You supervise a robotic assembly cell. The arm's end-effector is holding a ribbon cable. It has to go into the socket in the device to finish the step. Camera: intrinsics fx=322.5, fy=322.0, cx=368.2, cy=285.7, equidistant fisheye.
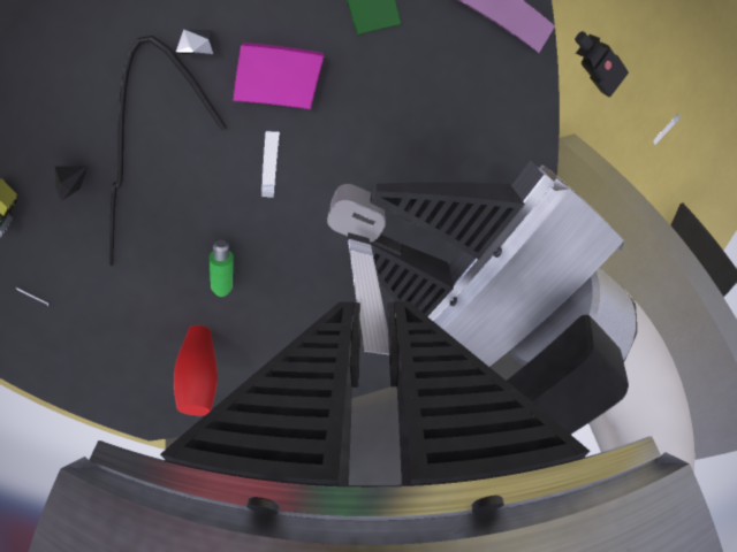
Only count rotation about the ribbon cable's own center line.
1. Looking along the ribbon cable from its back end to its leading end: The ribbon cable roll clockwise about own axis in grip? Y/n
yes
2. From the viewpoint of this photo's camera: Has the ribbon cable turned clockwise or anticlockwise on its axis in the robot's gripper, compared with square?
clockwise
